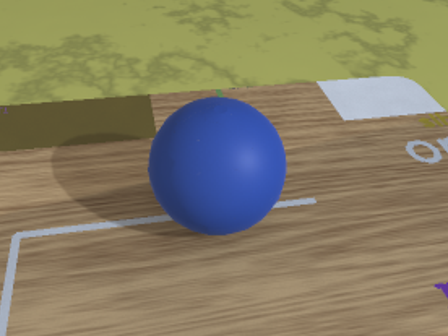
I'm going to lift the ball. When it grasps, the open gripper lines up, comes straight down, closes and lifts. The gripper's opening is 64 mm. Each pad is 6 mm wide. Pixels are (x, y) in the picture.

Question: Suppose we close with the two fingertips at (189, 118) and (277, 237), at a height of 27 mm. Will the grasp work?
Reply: Yes
